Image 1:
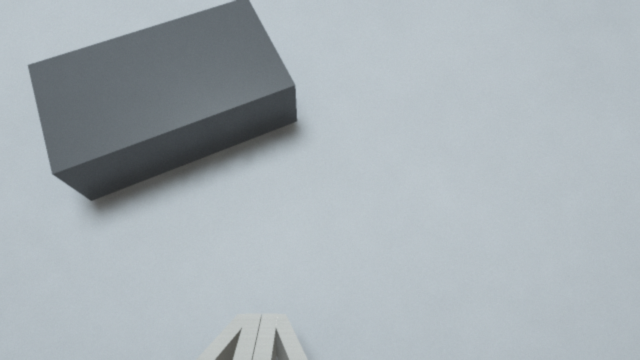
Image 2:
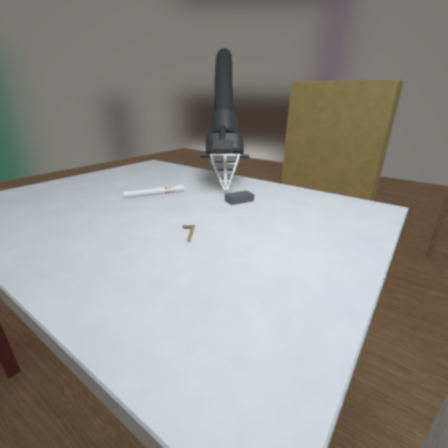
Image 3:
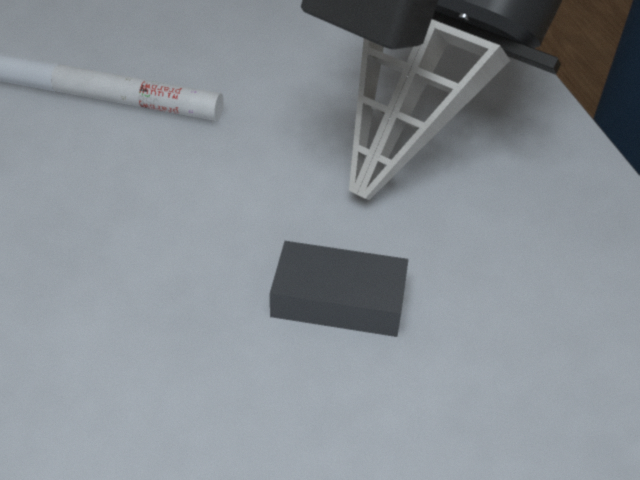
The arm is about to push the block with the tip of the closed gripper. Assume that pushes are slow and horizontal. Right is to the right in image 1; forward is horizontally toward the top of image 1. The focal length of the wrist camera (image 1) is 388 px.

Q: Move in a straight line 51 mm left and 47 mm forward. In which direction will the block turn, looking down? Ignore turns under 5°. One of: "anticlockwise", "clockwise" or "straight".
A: clockwise

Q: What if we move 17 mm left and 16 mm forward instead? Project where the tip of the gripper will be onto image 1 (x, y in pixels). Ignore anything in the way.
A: [190, 249]

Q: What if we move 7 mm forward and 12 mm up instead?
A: [257, 281]

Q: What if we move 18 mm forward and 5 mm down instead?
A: [269, 247]
